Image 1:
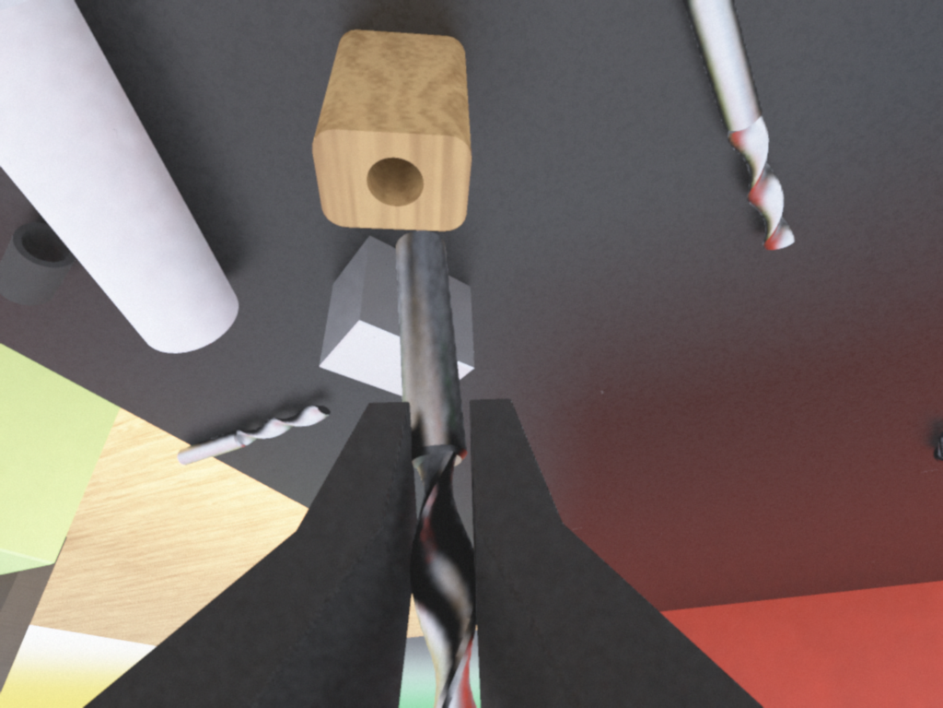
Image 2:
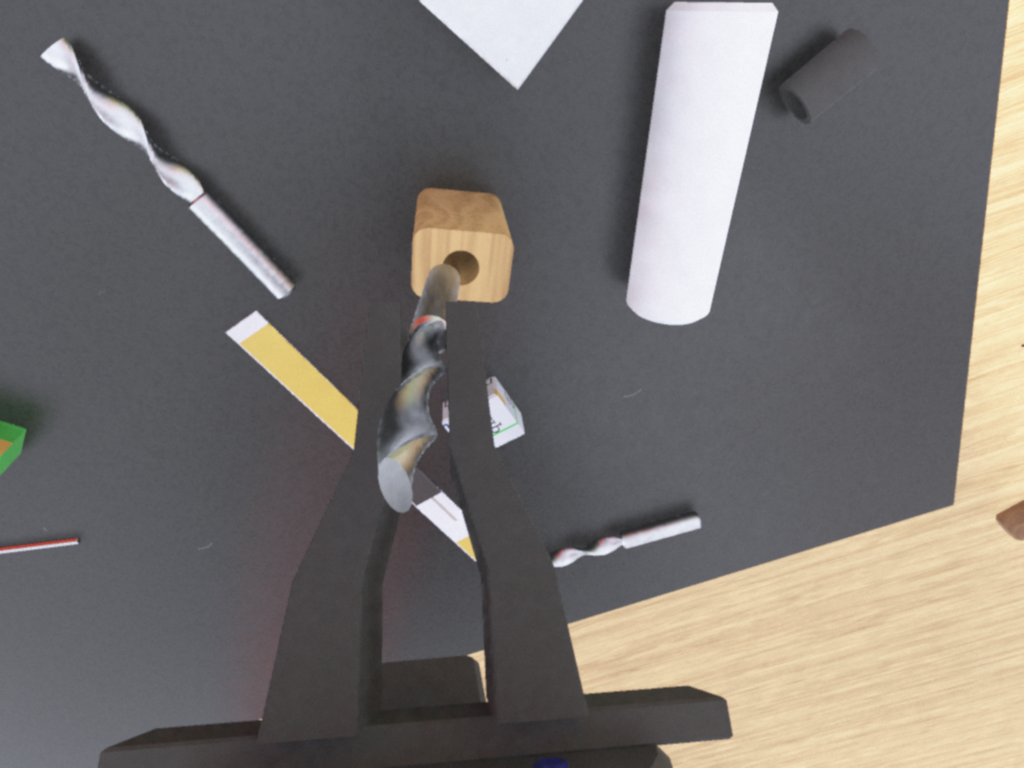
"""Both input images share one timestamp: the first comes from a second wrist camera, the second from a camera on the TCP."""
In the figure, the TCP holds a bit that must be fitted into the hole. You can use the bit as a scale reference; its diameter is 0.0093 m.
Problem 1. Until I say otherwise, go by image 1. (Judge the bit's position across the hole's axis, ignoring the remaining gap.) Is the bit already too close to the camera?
No
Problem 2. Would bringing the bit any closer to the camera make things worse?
No
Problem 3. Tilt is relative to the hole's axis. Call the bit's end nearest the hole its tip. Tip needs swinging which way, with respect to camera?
Away from the camera.
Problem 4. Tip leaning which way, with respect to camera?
Toward the camera.
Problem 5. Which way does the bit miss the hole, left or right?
right
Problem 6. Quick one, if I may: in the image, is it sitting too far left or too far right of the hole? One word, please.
right
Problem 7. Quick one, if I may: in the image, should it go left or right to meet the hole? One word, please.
left
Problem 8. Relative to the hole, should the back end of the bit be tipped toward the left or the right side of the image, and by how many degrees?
Toward the left side, 5 degrees
